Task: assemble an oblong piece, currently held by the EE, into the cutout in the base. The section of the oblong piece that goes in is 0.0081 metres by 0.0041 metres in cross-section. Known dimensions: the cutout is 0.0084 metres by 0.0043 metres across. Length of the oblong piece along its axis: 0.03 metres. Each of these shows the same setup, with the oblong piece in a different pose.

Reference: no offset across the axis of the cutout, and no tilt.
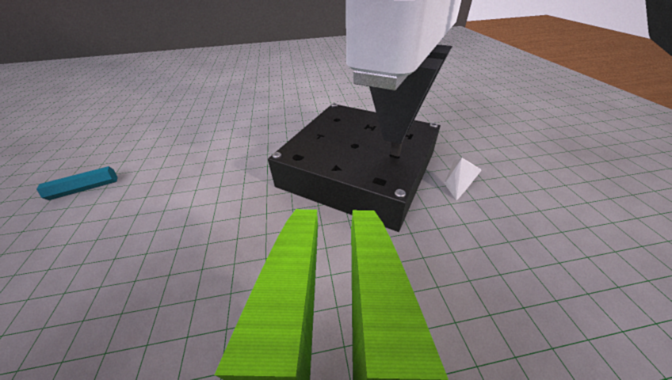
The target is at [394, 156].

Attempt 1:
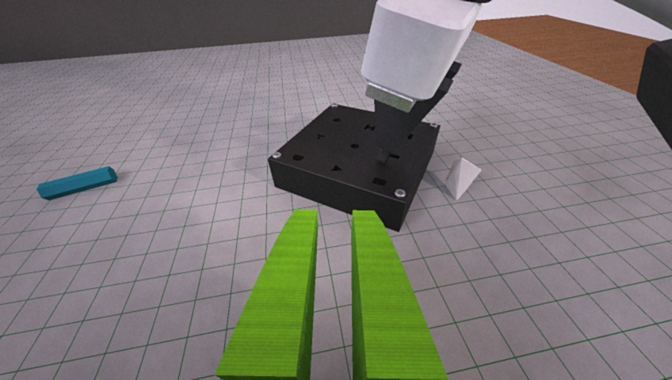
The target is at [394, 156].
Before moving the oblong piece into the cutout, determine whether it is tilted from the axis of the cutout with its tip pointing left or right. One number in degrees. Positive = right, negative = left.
-17
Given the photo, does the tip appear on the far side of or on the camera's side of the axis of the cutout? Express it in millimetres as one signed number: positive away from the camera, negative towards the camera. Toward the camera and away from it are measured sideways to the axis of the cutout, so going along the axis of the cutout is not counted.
-8
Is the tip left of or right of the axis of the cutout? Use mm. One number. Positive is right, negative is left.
-10
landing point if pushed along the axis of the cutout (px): [381, 161]

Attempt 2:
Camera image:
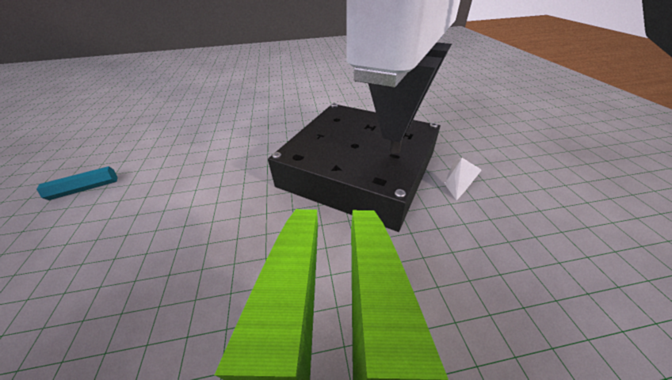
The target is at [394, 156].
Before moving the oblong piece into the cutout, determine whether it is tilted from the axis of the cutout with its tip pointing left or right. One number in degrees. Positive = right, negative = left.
0
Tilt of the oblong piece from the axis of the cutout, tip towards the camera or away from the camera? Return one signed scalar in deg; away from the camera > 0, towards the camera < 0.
0
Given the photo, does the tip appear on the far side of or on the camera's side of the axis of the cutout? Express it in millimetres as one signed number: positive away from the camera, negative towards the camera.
3
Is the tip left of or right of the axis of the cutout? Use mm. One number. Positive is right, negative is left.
0
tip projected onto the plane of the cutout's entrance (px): [394, 154]

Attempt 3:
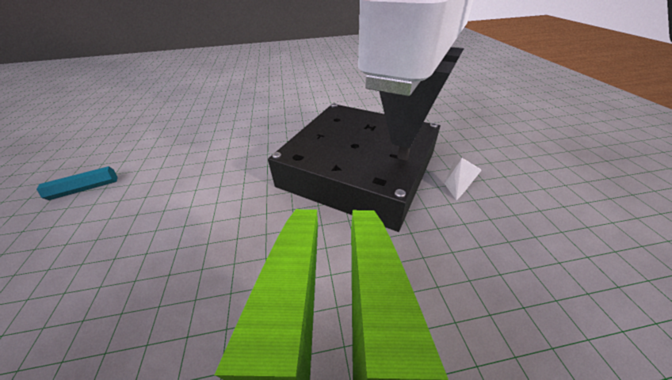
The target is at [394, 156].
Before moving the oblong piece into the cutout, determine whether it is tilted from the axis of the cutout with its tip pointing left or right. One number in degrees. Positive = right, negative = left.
0
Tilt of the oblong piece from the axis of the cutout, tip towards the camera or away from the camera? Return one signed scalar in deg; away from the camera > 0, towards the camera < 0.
0
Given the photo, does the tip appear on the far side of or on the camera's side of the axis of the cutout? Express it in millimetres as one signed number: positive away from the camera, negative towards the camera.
-4
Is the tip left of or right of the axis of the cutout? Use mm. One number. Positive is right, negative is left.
6
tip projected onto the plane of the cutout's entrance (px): [402, 160]
